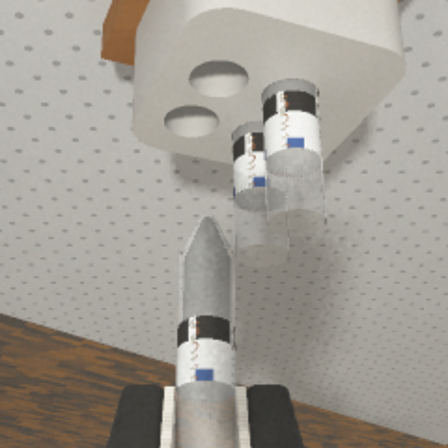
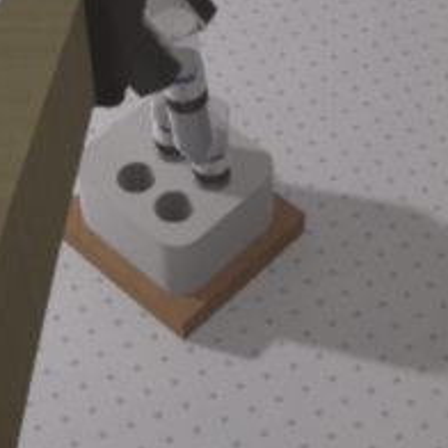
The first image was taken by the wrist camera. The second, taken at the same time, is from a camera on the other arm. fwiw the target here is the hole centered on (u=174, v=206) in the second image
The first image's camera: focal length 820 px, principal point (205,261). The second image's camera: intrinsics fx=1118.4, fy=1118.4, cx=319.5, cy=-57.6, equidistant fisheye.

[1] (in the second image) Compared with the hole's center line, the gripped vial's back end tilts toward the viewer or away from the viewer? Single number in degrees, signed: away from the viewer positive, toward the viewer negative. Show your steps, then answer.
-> If it were straight, the gripped vial would be seen about 39° from end-on
It's seen about 41° from end-on
Its back end leans 41 - 39 = 2° away from the viewer, so its tip points toward the viewer
=> 2
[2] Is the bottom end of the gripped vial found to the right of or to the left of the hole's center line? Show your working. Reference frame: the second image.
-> Tip at (200,164), hole at (174,206)
Gap along the axis ≈ 19.5 mm
Pushed straight in, it lands at (202,205)
Its miss has a component of 28.8 px to the right
Scale that way ≈ 3.39 px/mm
Offset = 28.8 / 3.39 = 8.5 mm
=> Right
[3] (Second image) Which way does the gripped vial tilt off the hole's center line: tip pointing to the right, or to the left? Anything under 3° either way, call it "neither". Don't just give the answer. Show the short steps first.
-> Tip at (200,164)
50 mm back along its center line: (174,35)
If it were straight, that would be at (195,38)
The difference has a component of 20.5 px to the left
At about 3.98 px/mm, that's 20.5 / 3.98 = 5.2 mm
Its back end leans asin(5.2 / 50) = 6° that way, so its tip points to the right
=> Right
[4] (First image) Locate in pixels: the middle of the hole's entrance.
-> (191,121)
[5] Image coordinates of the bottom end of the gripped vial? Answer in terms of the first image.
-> (208,216)
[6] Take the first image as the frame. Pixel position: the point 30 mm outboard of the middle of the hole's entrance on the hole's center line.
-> (190,245)
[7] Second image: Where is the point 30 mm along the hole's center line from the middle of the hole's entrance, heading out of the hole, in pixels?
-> (168,141)
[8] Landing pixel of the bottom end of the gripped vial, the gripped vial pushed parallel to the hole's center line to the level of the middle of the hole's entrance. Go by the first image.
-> (207,141)
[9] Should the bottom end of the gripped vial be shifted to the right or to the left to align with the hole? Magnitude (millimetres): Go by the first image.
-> Left, 3.6 mm
